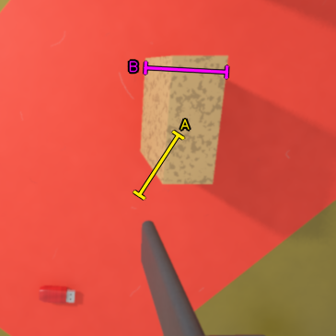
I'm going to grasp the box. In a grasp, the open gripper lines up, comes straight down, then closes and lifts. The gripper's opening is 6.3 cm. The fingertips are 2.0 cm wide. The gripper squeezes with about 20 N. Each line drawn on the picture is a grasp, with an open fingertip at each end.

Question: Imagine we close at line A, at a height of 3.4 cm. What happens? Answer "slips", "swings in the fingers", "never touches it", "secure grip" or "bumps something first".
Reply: bumps something first
